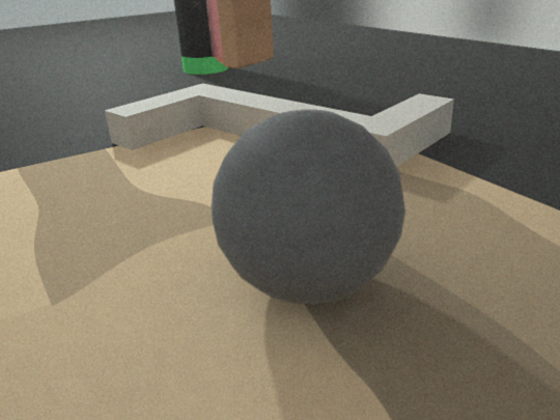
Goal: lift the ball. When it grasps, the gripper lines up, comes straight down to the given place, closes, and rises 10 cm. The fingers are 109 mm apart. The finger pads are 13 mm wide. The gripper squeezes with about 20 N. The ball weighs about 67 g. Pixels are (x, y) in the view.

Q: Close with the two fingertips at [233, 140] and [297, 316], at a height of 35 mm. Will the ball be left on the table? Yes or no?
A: No
